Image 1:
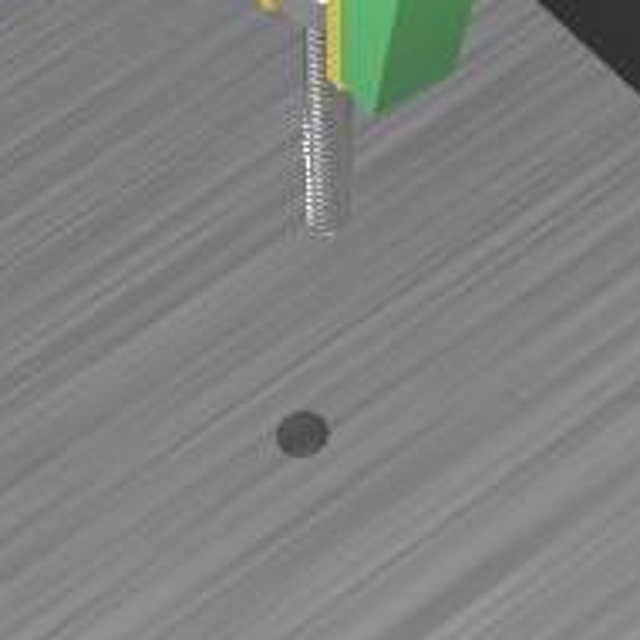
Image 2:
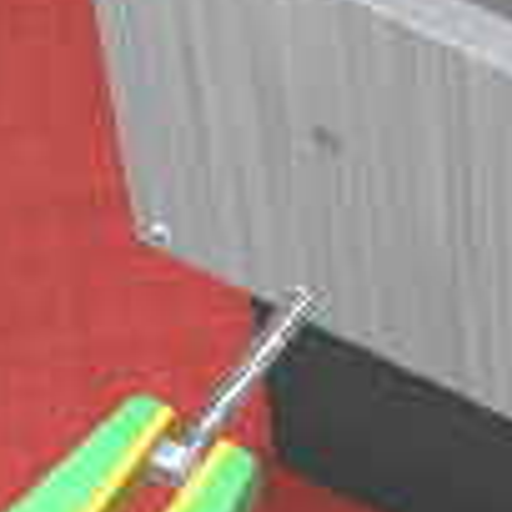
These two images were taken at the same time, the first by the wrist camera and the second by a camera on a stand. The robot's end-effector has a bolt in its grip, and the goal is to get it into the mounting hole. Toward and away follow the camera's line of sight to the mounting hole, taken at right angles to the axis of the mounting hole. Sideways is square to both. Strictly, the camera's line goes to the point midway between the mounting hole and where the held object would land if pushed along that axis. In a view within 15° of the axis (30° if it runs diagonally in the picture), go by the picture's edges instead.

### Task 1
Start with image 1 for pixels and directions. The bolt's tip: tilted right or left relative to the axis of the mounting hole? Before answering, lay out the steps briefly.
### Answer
Tip at (329, 219)
10 mm back along its center line: (329, 145)
If it were straight, that would be at (313, 148)
The difference has a component of 15.9 px right
At about 12.47 px/mm, that's 15.9 / 12.47 = 1.3 mm
Its rear end leans asin(1.3 / 10) = 7° that way, so its tip points left
Answer: Left
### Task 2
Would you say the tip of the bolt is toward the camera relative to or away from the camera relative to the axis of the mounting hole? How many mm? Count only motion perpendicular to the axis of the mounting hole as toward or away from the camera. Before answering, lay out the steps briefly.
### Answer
Image 1: tip at (329, 219), mounting hole at (302, 434)
Image 2: tip at (305, 295), mounting hole at (325, 140)
Let g be the gap along the axis, d the offset away from image 1's camera, and s the offset to the right in image 1
s ≈ 6.9 mm
In image 1 it looks 16.8 mm out along the axis: 0.5 g + 0.86 d - 0.03 s = 16.8
In image 2 it looks 17.7 mm out along the axis: 0.87 g - 0.01 d + 0.49 s = 17.7
Solving: g = 16.6 mm, d = 10.1 mm
Answer: Away, 10.1 mm
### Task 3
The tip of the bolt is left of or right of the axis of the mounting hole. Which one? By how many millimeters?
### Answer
Right, 6.9 mm
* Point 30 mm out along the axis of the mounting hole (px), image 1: (248, 244)
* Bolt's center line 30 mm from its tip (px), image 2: (175, 469)
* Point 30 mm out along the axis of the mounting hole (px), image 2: (202, 302)
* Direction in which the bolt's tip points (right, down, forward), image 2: [0.54, -0.78, 0.31]
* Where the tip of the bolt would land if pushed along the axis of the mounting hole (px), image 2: (372, 207)
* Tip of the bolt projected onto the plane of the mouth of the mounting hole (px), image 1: (353, 323)
